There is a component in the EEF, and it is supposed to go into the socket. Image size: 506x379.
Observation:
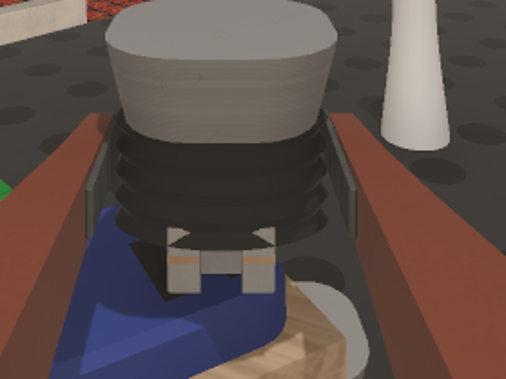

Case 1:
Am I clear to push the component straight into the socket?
No. Roll the component 28 degrees counterclockwise, as seen from its rear end. Move the component 6 mm left and 7 mm to the far side. Then guide it straight in.

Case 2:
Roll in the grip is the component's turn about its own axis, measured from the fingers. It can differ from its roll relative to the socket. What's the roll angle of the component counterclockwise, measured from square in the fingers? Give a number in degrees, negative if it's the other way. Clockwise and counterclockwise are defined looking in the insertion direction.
0

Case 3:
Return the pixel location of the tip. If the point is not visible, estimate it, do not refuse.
[221, 260]

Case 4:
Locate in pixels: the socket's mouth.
[191, 255]

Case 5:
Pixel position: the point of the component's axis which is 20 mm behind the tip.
[221, 148]

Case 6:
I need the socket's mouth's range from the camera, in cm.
14.9 cm

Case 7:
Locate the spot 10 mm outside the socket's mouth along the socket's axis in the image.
[190, 202]

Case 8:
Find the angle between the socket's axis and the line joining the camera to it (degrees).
58

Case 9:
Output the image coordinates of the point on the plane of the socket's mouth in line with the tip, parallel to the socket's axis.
[221, 278]
